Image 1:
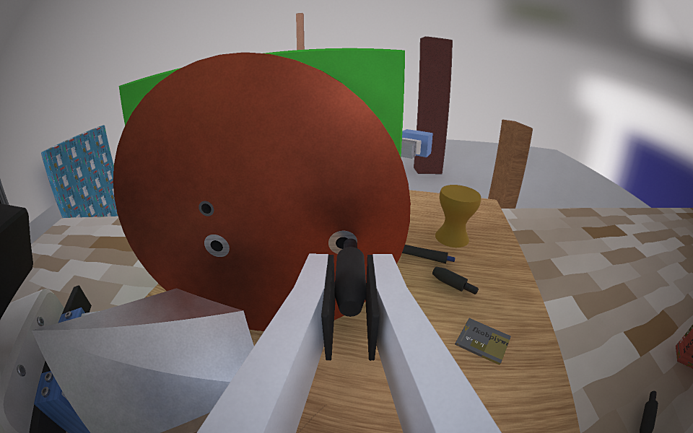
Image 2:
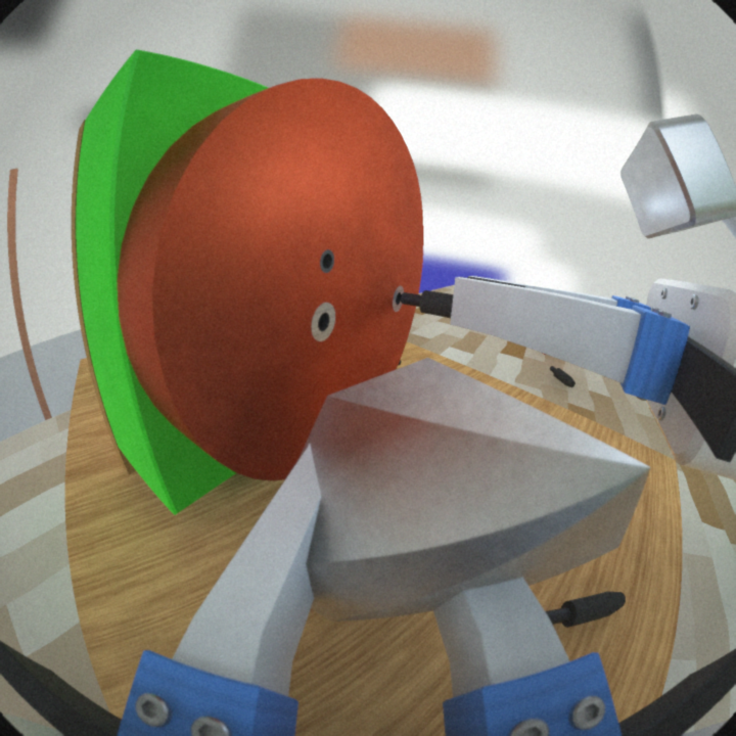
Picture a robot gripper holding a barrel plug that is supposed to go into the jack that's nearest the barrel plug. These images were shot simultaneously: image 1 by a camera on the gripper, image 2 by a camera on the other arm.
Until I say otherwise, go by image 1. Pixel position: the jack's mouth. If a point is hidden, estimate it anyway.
[342, 242]

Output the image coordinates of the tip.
[350, 243]

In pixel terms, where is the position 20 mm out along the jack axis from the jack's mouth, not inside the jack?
[345, 275]

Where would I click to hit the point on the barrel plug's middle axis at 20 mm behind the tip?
[350, 273]

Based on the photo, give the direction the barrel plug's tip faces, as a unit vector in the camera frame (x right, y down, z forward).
[0.01, -0.44, 0.90]

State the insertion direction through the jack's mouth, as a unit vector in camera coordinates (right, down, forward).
[-0.06, -0.49, 0.87]

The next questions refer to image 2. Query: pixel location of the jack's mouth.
[398, 298]

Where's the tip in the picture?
[402, 297]

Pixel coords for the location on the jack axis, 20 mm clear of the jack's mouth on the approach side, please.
[440, 307]

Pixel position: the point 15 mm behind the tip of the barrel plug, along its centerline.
[432, 303]

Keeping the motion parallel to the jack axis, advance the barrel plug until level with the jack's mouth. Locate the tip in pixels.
[401, 297]

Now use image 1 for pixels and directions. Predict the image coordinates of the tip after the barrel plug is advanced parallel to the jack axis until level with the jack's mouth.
[350, 242]

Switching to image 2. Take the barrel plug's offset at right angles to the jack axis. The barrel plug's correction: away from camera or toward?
Toward the camera.

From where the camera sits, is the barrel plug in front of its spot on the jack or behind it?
behind

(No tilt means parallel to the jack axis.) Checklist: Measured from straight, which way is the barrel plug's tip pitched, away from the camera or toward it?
The tip is pitched 4.4° away from the camera.

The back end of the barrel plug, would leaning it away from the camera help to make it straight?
Yes

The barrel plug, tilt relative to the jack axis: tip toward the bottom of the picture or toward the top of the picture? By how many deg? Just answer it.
2.4 deg down

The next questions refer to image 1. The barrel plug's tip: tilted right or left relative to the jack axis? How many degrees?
3.6 deg right

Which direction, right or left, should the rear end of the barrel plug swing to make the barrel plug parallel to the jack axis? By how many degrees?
3.6 deg right
